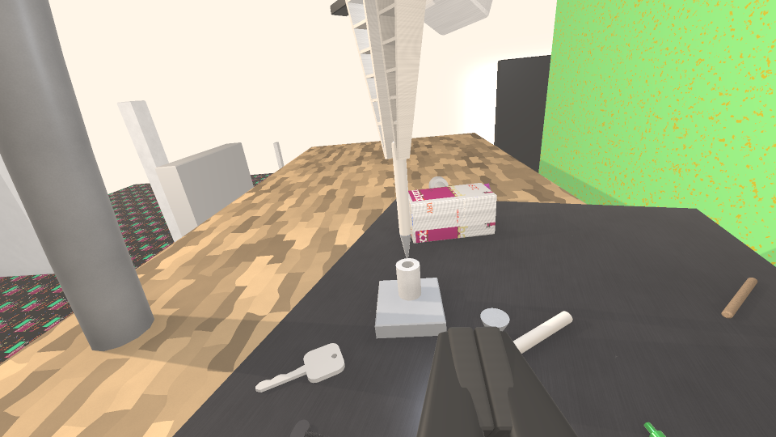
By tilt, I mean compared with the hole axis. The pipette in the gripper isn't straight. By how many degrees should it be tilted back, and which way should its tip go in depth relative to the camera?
9.1°, tip toward the camera
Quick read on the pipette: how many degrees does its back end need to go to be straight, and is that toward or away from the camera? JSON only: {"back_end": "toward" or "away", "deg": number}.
{"back_end": "away", "deg": 9.1}
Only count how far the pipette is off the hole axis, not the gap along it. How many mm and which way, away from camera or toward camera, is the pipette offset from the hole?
6.7 mm away from the camera.
